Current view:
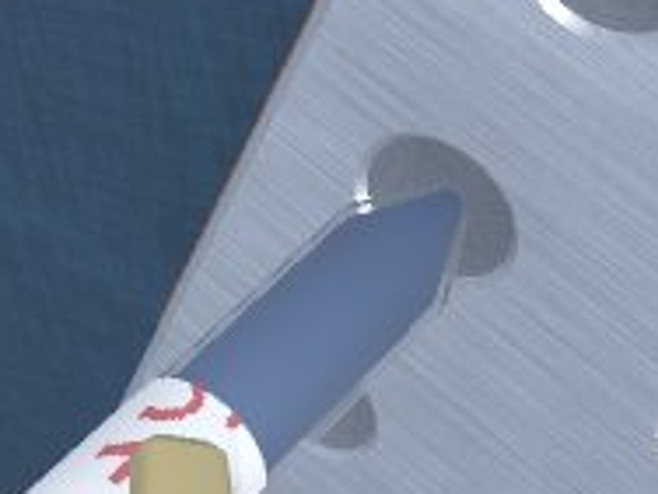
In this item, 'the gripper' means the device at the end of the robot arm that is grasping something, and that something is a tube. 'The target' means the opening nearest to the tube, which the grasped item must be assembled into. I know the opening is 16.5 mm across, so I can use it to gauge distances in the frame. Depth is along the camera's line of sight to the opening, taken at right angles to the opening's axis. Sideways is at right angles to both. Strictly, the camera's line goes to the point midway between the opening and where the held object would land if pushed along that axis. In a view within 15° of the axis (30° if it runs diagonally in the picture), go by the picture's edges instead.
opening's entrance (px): (433, 213)
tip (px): (454, 198)
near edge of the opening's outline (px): (474, 169)
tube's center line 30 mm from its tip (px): (269, 377)
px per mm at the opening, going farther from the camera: 7.0
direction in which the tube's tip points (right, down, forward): [0.63, -0.51, 0.58]

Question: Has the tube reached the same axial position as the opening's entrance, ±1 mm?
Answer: no
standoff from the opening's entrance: 3.5 mm
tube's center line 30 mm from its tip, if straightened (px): (277, 388)
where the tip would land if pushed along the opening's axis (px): (472, 178)

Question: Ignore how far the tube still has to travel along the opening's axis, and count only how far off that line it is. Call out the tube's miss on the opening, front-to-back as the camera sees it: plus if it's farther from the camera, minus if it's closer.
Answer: -7.2 mm

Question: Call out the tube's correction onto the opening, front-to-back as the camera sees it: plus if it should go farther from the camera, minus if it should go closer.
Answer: +7.2 mm

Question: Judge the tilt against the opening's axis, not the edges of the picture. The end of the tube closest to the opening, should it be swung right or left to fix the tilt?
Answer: It should be swung left.

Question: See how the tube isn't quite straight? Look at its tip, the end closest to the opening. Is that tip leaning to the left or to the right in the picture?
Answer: Right
